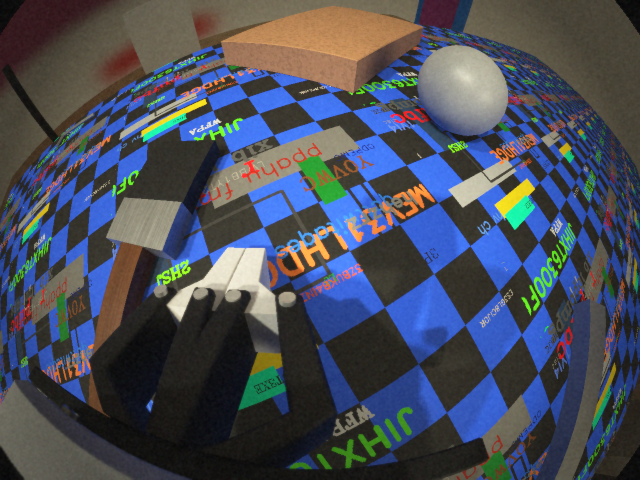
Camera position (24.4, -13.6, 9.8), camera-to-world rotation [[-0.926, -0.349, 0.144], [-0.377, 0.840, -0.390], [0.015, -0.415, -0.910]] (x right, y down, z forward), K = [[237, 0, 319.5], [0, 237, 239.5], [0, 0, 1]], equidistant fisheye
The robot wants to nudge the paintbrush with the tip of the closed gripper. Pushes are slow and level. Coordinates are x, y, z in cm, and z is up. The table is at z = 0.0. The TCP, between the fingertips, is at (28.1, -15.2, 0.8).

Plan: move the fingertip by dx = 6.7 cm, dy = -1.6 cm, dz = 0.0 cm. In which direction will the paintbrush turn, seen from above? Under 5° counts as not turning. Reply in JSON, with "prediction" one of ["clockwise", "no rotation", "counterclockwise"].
{"prediction": "counterclockwise"}

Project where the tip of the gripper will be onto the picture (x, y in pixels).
(166, 193)
